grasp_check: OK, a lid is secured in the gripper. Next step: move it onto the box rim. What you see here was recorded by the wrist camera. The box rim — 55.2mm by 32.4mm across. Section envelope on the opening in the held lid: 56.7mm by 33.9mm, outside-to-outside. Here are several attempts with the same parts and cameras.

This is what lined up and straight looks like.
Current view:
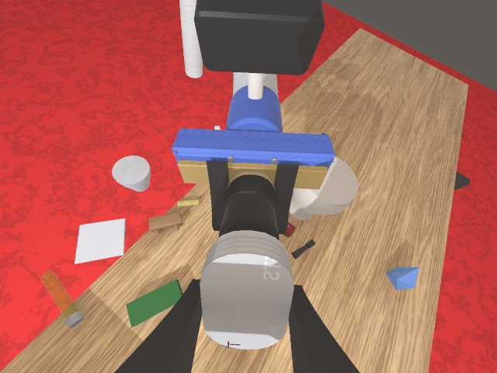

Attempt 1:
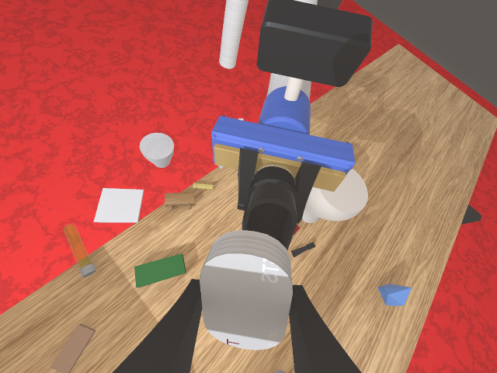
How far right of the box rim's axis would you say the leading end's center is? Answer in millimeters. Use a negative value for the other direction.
-7
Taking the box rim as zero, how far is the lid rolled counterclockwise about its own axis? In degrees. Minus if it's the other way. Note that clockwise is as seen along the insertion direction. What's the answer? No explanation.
8.6
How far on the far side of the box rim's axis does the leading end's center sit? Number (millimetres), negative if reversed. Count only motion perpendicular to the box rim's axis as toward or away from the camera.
-1
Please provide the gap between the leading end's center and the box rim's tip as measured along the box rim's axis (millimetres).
37

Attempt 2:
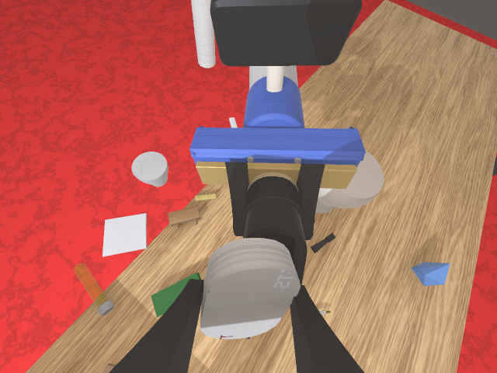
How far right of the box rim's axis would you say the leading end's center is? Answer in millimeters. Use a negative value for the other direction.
-14
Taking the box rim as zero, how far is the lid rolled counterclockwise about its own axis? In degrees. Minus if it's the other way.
-13.3
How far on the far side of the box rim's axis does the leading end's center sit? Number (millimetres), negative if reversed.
-2
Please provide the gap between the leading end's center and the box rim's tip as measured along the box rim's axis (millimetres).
9

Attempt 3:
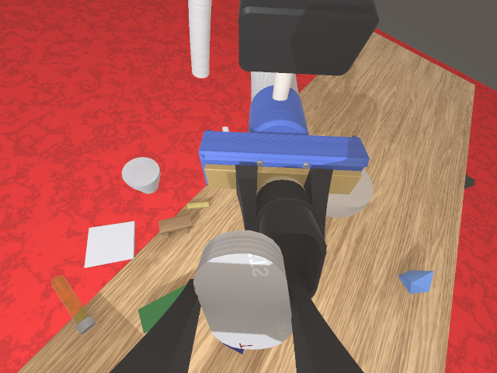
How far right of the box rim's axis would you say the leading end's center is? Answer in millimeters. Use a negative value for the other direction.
-22
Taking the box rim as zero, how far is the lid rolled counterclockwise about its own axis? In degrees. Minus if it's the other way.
12.3
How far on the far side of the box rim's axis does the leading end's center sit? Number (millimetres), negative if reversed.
-3
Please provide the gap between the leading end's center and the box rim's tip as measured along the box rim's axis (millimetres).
8
